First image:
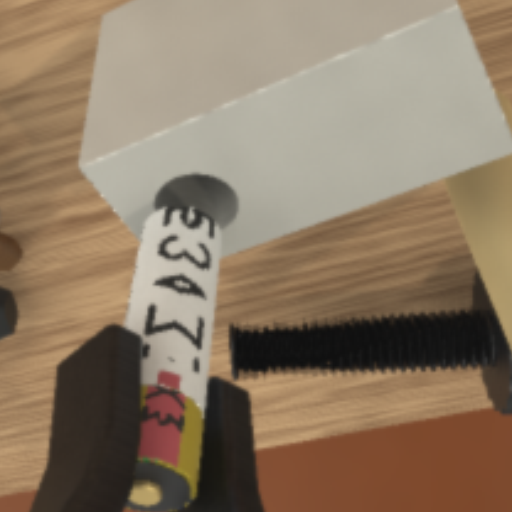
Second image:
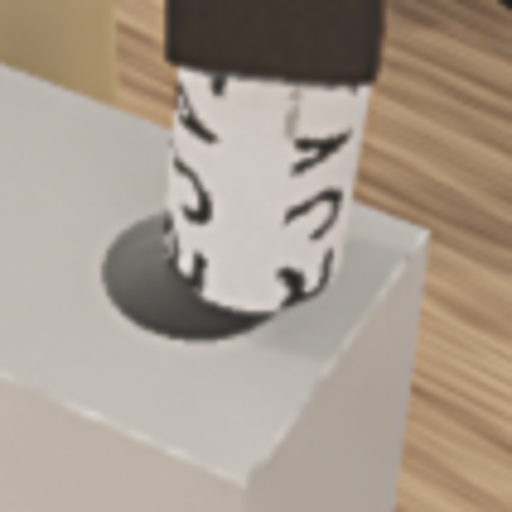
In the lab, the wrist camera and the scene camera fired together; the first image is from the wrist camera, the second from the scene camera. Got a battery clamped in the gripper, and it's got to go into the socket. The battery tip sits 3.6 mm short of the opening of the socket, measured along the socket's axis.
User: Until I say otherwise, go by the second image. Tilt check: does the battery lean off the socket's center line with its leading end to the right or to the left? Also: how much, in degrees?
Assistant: 2° left
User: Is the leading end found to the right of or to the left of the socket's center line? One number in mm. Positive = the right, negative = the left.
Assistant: 4.4
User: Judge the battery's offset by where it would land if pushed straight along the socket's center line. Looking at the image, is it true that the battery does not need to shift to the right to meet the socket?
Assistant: Yes
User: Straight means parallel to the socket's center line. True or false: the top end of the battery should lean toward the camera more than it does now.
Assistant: False
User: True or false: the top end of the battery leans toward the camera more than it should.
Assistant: True
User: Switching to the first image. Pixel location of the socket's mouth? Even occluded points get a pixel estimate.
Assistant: (196, 205)
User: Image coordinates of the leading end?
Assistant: (182, 233)
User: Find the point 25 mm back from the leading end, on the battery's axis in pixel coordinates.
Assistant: (165, 343)
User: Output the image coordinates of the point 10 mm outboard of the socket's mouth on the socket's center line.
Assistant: (196, 245)
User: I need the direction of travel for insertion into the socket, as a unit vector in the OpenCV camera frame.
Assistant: [0.04, -0.65, 0.76]
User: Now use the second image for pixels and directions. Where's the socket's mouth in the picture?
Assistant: (196, 273)
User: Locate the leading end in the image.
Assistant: (252, 245)
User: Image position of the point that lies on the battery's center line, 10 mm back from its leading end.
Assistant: (263, 162)
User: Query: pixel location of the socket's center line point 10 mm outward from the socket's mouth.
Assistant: (199, 185)
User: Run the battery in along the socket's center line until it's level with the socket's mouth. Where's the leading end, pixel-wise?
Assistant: (250, 276)
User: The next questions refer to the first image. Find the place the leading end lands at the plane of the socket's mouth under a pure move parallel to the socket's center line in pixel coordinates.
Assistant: (182, 220)
